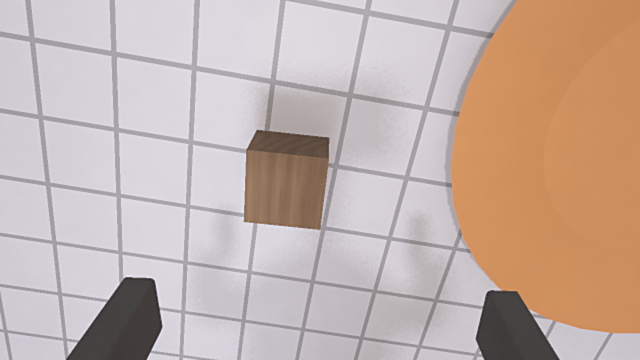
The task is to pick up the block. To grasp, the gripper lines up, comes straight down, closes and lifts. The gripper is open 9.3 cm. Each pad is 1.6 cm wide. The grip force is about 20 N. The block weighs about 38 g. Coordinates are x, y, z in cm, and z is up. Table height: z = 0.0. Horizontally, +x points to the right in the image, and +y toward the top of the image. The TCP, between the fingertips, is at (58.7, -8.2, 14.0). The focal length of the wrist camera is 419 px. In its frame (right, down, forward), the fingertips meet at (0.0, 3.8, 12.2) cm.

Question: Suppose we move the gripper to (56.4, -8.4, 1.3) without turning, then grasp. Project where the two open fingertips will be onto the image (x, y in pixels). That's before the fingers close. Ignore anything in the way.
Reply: (203, 154) and (366, 160)

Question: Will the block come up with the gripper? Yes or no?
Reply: Yes

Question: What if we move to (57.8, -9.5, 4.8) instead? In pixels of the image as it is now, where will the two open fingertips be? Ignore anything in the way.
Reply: (214, 200) and (398, 207)

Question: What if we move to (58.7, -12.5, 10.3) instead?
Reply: (209, 325) and (433, 333)

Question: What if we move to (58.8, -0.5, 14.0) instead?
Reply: (111, 25) and (542, 39)

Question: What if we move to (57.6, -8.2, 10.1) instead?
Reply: (170, 232) and (417, 240)

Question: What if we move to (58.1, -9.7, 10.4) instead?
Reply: (185, 270) and (427, 279)

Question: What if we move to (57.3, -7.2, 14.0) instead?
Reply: (106, 275) and (436, 287)

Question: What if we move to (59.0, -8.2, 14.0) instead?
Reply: (169, 304) and (490, 315)
